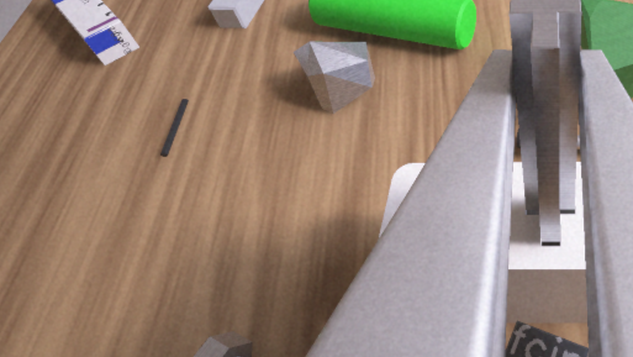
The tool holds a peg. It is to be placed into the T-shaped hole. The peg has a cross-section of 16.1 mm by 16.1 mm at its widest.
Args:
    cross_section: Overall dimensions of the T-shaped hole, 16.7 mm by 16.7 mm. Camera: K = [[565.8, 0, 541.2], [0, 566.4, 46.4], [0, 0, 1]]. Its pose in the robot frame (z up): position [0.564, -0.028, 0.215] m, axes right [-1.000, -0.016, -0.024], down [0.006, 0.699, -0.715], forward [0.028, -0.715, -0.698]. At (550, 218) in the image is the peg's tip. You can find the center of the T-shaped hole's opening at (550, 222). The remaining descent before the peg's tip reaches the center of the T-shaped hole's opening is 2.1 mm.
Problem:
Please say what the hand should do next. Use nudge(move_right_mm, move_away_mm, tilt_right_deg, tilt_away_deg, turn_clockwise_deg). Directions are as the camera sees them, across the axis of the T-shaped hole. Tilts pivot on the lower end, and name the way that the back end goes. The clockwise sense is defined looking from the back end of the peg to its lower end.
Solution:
nudge(0.0, -0.1, 0, 0, 0)
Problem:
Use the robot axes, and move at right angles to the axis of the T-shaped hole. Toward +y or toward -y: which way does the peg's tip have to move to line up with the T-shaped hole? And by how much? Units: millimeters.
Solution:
0 mm
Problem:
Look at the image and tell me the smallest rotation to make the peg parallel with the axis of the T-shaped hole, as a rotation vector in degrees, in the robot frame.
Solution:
[0, 0, 0]
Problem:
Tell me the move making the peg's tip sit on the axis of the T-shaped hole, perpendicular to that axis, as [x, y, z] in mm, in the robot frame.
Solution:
[0.0, 0.1, 0.0]
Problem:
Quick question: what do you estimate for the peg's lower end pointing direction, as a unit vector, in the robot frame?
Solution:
[0.00, -0.01, -1.00]
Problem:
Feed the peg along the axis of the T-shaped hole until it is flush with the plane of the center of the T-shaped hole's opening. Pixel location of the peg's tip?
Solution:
(550, 221)
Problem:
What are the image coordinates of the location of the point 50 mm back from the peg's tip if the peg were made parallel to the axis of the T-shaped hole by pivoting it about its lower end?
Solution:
(547, 122)
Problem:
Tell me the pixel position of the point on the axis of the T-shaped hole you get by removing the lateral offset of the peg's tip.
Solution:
(550, 218)
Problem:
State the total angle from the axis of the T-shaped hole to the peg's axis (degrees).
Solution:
0.3 degrees
